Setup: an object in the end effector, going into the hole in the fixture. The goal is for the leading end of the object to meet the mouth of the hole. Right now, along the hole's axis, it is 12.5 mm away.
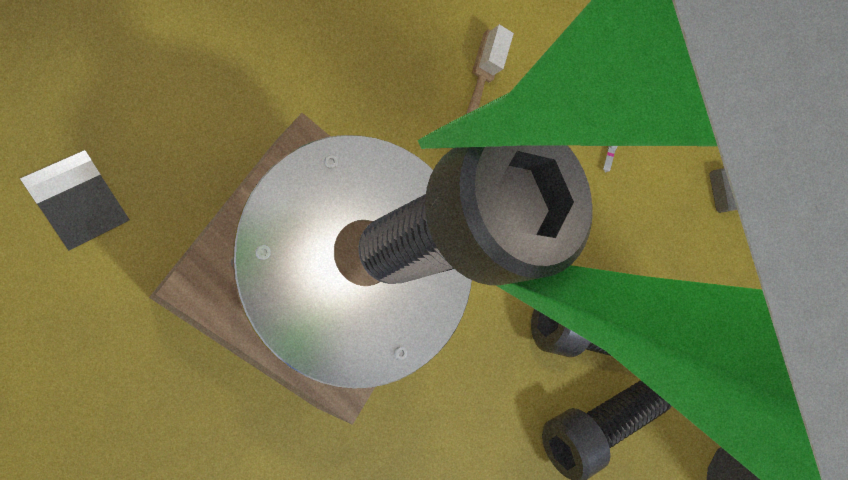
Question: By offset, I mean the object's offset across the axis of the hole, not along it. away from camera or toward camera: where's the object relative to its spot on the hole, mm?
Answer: away from camera, 2.2 mm
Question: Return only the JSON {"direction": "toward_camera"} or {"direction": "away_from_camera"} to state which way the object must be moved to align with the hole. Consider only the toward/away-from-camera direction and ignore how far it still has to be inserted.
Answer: {"direction": "toward_camera"}
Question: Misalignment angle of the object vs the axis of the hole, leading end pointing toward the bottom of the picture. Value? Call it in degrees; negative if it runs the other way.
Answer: 3.4
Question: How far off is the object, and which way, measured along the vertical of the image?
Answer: 1.1 mm toward the bottom
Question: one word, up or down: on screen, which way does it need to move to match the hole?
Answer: up
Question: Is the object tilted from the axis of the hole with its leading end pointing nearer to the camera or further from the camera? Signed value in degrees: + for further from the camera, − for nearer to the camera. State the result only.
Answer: -0.8
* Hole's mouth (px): (365, 252)
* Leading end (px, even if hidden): (389, 250)
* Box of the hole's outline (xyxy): [333, 219, 395, 286]
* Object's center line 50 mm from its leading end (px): (482, 215)
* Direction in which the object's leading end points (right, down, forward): [-0.45, 0.17, 0.88]
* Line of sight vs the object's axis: 25.4 deg
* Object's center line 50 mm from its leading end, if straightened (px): (483, 229)
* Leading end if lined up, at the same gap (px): (381, 248)
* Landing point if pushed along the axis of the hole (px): (372, 254)
